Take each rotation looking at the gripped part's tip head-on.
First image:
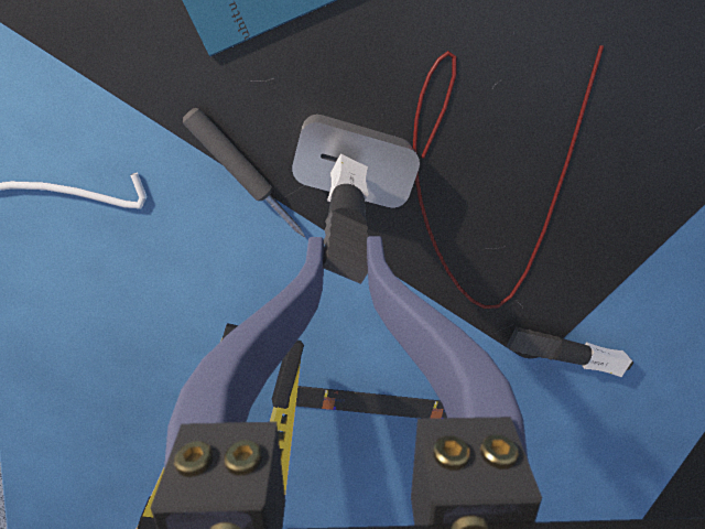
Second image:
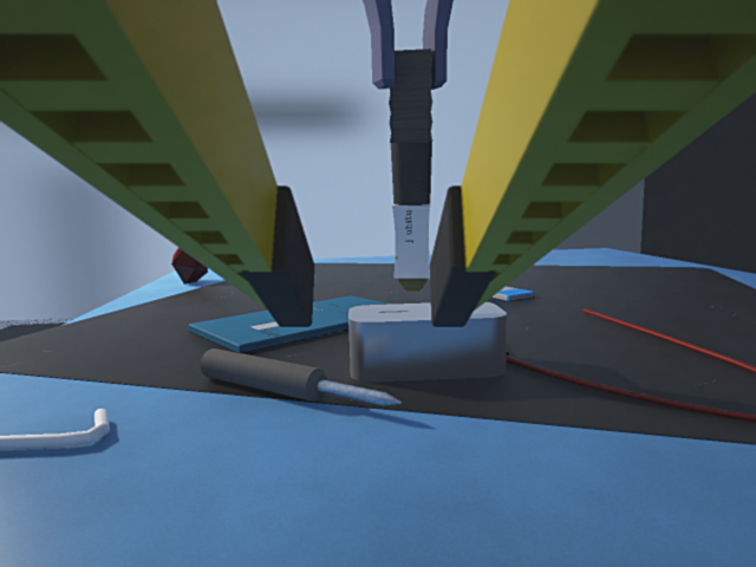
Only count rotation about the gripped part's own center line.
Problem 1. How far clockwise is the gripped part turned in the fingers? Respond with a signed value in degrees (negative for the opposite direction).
-27

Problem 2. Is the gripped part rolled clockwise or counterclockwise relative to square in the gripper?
counterclockwise

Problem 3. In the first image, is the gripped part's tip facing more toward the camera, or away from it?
away
